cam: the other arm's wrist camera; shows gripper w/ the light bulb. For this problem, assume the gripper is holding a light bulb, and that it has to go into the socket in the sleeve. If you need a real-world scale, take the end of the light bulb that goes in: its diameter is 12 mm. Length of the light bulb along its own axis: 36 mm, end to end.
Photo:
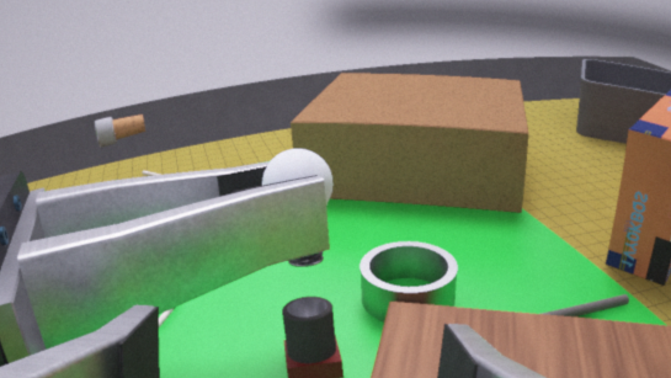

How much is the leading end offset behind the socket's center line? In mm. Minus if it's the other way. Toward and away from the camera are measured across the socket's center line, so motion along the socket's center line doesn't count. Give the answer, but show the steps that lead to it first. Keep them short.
Leading end at [305, 261], socket at [307, 307]
Gap along the axis ≈ 16.4 mm
Pushed straight in, it lands at [310, 306]
Its miss has a component of 0.5 px away from the viewer
Scale that way ≈ 1.4 px/mm
Offset = 0.5 / 1.4 = 0.4 mm
Answer: 0.4

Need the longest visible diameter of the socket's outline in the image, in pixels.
40 px

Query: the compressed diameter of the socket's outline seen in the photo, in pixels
18 px

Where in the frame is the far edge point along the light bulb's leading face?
[305, 255]

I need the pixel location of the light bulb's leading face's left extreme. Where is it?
[288, 263]

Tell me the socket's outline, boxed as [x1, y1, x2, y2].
[287, 298, 327, 317]

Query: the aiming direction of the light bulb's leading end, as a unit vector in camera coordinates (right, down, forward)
[0.09, 0.90, 0.43]

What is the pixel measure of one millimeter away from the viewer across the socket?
1.4

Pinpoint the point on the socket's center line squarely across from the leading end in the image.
[302, 262]

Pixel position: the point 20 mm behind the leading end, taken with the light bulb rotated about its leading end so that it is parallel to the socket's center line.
[299, 202]
